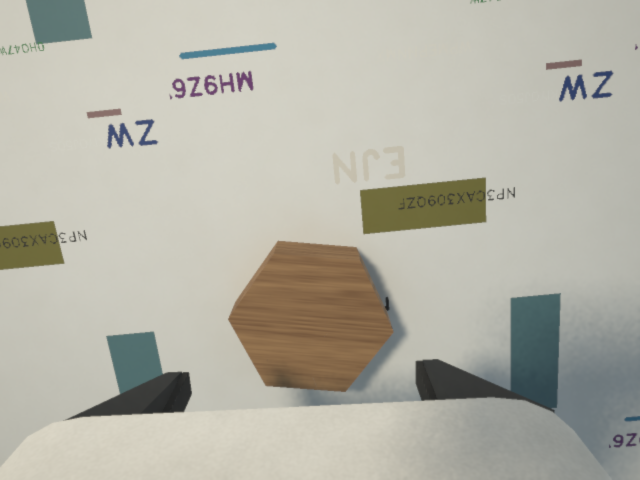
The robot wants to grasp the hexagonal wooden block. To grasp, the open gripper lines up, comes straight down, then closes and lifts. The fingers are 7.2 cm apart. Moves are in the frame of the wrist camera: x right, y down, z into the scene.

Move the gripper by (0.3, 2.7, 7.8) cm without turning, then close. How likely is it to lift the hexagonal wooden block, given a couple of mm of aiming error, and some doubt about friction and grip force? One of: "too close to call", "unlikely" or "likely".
too close to call

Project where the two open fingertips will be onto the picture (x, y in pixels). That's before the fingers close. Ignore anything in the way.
(240, 391) and (389, 383)

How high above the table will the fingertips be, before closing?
1.3 cm
